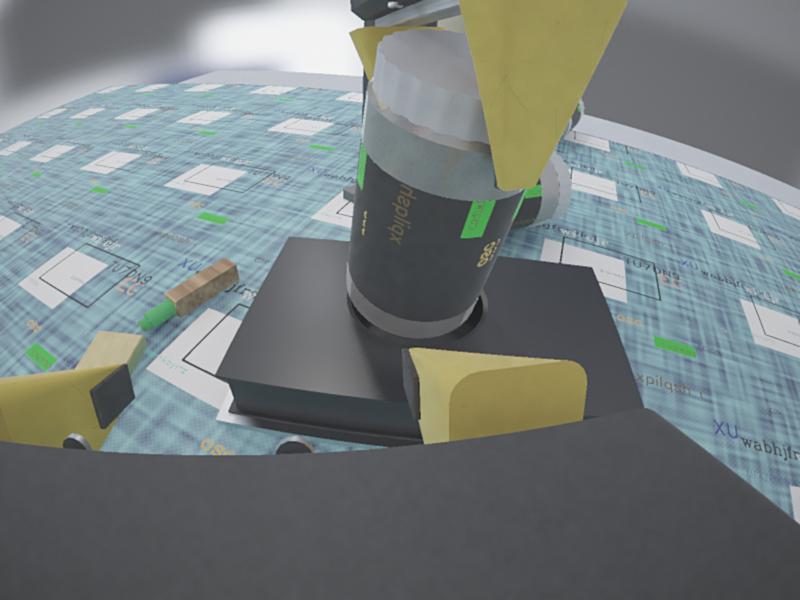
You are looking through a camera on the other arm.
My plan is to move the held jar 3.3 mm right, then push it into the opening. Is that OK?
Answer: No. Swing the held jar's tail end 7 degrees left and 12 degrees away from the camera, pivoting on its lower end. Then make that move, and slide it straight in.
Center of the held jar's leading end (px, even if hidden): (411, 285)
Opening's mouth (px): (418, 297)
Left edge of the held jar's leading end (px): (351, 275)
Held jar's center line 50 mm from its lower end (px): (435, 195)
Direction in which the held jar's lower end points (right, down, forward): [-0.15, 0.62, 0.77]
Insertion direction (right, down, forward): [-0.04, 0.78, 0.62]
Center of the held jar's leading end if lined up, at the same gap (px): (419, 285)
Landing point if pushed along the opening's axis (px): (410, 297)
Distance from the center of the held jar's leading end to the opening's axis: 3.4 mm
